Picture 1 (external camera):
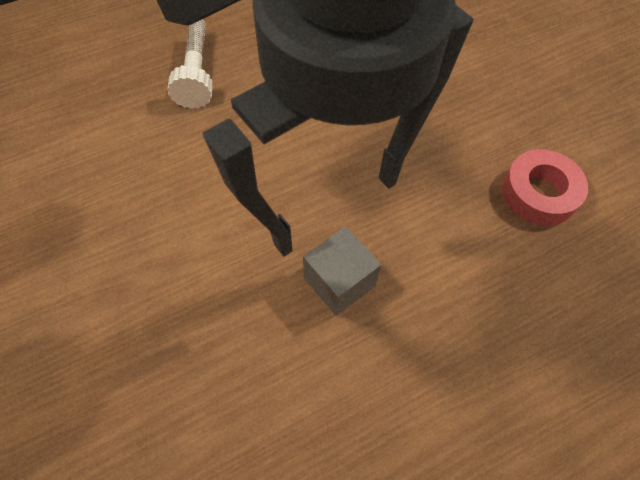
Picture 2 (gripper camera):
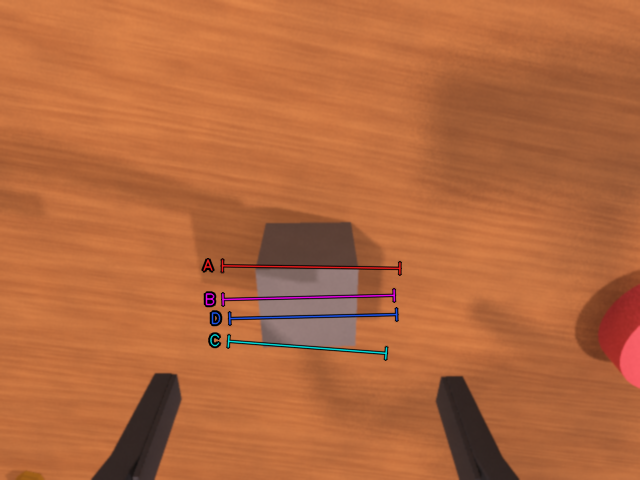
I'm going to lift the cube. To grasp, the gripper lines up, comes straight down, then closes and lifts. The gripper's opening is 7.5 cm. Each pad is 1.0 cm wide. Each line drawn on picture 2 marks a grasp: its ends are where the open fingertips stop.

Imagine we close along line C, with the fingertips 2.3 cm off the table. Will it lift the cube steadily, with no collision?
No
